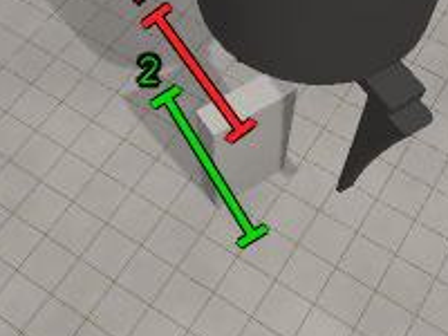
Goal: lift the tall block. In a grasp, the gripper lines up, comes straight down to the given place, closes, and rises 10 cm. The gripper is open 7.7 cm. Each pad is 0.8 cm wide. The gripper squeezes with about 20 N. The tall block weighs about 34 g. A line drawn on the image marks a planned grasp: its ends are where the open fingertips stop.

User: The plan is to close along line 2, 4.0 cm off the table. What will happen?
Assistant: It's held firmly, and lifts cleanly.
